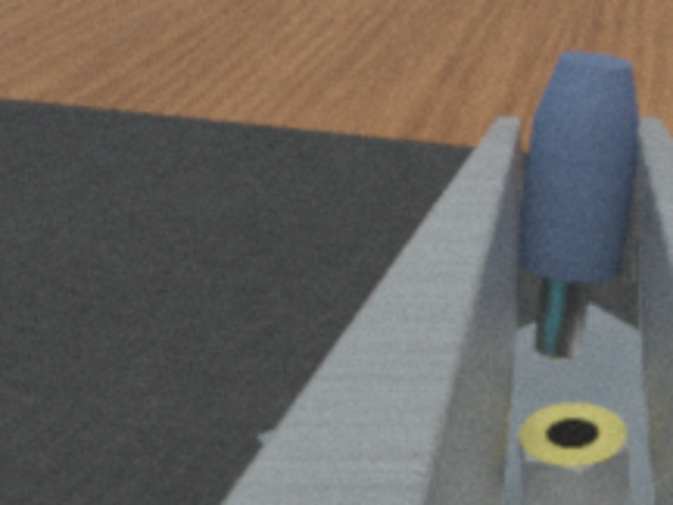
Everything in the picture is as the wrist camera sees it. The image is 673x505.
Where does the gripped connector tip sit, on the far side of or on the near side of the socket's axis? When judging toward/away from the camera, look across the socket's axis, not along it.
far side

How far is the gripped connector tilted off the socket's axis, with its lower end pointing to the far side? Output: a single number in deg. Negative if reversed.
-6

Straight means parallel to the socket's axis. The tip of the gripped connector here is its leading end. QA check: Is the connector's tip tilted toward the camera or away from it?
The tip is tilted 6° toward the camera.

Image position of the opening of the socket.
(572, 433)

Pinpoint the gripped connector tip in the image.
(556, 354)

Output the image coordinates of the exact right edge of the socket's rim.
(600, 432)

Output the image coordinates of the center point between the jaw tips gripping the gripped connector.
(578, 183)

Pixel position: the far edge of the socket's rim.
(572, 417)

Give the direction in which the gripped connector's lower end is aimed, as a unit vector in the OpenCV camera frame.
[-0.13, 0.96, 0.25]

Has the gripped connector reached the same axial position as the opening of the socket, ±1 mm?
no

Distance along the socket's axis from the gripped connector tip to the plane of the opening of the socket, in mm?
6.5 mm

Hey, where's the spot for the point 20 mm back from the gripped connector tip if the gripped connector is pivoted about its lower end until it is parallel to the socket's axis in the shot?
(551, 189)

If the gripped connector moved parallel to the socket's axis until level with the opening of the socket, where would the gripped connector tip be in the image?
(557, 405)

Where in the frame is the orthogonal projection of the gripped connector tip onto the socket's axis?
(571, 381)
